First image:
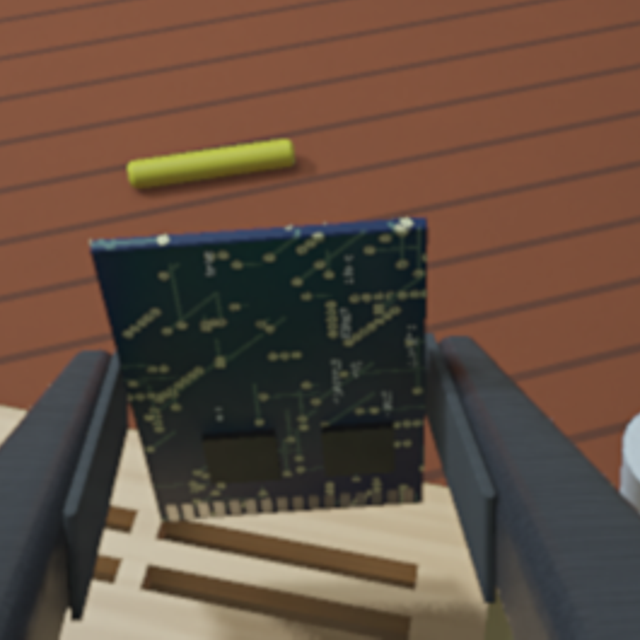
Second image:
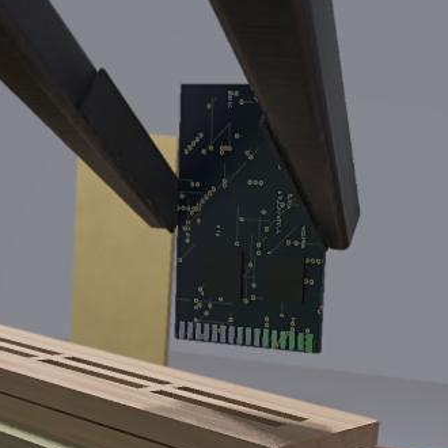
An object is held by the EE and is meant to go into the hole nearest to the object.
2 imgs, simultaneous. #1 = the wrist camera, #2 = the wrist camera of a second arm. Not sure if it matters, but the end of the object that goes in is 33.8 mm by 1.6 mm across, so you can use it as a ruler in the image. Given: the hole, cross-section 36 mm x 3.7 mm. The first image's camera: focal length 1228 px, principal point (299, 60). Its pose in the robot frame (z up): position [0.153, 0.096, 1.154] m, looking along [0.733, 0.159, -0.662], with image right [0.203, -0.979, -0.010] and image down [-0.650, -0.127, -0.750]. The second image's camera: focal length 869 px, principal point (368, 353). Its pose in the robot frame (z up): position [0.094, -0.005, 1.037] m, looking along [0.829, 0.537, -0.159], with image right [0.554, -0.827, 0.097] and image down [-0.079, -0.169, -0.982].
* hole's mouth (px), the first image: (285, 551)
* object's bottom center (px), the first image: (292, 507)
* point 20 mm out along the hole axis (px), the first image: (282, 474)
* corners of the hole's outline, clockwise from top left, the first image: (162, 514), (419, 564), (415, 590), (154, 539)
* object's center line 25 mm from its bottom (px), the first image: (278, 396)
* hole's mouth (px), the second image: (238, 402)
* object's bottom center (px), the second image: (245, 346)
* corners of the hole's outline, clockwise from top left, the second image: (172, 387), (185, 386), (310, 419), (298, 421)
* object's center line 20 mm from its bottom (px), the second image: (249, 250)
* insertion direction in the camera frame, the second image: [-0.10, 0.98, 0.16]
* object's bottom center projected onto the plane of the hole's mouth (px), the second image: (241, 404)
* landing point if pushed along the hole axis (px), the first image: (293, 555)
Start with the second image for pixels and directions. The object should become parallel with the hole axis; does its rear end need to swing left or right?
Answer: right
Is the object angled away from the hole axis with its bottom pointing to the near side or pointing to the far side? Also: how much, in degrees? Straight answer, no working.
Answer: 2° to the near side
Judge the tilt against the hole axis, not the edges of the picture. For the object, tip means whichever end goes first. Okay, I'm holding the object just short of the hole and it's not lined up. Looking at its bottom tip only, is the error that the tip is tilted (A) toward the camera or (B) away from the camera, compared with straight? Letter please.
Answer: A
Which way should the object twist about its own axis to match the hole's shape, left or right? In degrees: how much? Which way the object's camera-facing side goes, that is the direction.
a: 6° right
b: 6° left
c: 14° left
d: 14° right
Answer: c
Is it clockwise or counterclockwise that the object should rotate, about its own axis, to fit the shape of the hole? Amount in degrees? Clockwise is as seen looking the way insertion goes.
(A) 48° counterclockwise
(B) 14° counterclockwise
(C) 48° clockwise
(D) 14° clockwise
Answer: D
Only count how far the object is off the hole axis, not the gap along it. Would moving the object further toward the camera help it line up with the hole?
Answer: No
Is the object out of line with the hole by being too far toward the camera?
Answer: Yes
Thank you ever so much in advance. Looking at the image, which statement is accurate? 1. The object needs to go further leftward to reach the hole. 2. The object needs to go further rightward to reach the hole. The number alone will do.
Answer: 1
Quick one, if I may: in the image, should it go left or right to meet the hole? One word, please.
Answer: left
